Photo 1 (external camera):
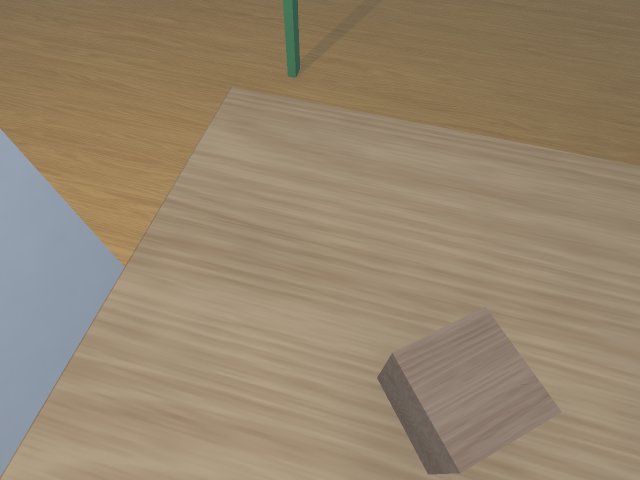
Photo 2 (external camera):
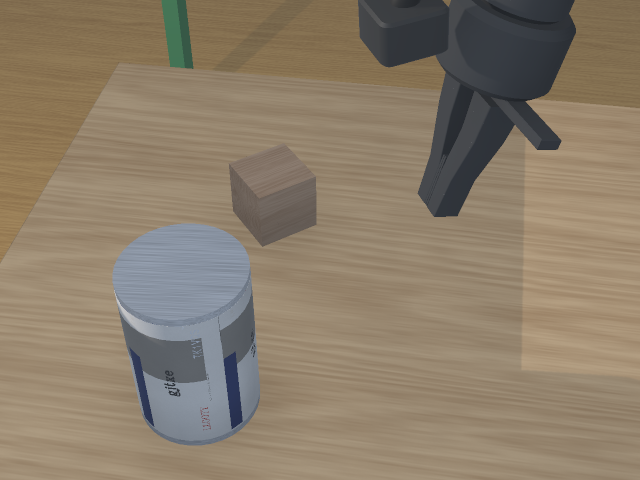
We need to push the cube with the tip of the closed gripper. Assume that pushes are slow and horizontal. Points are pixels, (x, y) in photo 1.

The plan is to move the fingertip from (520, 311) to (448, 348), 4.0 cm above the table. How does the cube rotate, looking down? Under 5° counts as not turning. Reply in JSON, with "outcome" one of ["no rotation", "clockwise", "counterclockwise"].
{"outcome": "counterclockwise"}

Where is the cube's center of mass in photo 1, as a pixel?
(456, 392)
